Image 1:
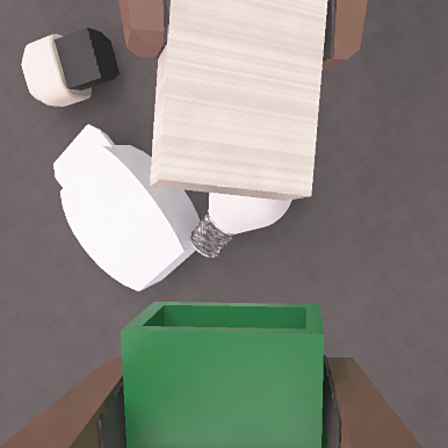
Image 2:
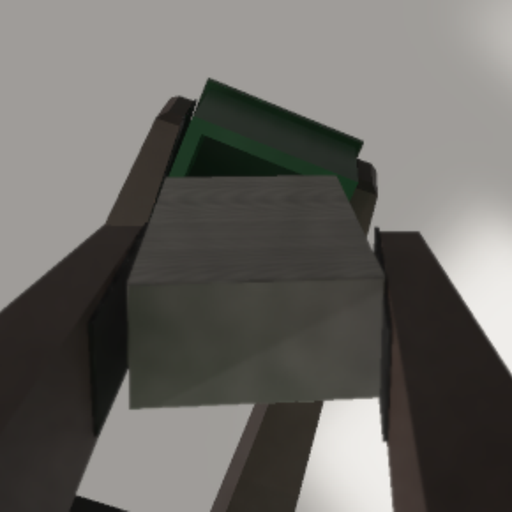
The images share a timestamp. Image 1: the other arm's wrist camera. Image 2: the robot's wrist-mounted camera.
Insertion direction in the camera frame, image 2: [0.00, -0.23, 0.97]
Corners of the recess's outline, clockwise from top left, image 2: [201, 134], [339, 189], [309, 256], [173, 202]
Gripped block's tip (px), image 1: [228, 191]
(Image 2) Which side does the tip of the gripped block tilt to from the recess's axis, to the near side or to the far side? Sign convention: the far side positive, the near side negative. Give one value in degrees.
7
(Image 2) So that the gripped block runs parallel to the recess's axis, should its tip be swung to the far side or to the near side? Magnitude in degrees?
7° to the near side
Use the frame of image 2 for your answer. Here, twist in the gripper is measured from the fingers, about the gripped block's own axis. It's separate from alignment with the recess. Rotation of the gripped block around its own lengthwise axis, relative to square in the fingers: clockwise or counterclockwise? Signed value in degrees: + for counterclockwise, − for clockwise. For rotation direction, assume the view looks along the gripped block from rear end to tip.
0
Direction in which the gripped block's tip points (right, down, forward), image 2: [-0.11, -0.13, 0.98]
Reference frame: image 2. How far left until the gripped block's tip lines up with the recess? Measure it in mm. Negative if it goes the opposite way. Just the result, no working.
0
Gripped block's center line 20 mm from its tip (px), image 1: [236, 90]
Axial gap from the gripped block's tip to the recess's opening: 24 mm
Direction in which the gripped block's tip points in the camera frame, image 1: [-0.08, 1.00, 0.06]
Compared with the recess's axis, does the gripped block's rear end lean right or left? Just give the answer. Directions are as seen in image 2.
Right
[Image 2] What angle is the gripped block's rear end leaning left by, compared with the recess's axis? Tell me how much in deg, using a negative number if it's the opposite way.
-5
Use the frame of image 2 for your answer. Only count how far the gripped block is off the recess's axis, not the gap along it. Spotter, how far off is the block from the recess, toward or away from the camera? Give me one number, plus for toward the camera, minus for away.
+6 mm
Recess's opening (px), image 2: [256, 196]
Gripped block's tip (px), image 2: [251, 218]
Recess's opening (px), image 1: [229, 316]
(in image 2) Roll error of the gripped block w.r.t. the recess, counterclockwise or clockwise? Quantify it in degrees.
22° counterclockwise
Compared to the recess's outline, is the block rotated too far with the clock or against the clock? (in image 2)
against
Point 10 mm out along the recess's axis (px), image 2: [251, 214]
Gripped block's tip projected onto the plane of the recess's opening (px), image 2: [263, 171]
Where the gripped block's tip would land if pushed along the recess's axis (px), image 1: [230, 309]
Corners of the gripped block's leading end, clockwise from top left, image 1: [149, 185], [158, 179], [311, 196], [284, 200]
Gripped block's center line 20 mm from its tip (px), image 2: [253, 257]
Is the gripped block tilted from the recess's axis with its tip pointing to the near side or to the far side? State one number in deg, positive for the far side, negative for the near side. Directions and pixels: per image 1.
-7
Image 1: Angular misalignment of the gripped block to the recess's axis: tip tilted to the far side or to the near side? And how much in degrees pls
7° to the near side
